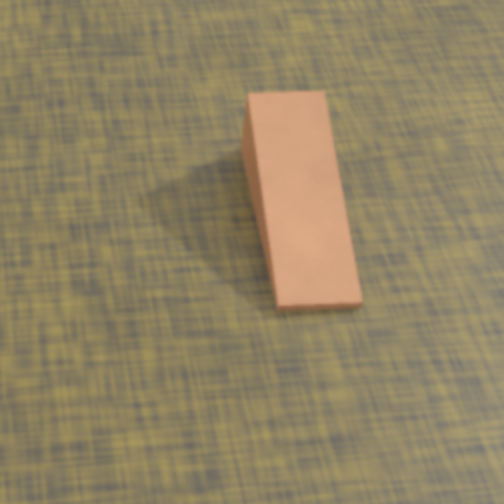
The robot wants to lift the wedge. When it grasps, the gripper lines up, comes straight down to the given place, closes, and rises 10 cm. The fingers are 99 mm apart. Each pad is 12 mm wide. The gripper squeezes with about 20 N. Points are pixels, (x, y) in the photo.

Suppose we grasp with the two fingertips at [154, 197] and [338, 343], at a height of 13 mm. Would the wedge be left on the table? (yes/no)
yes
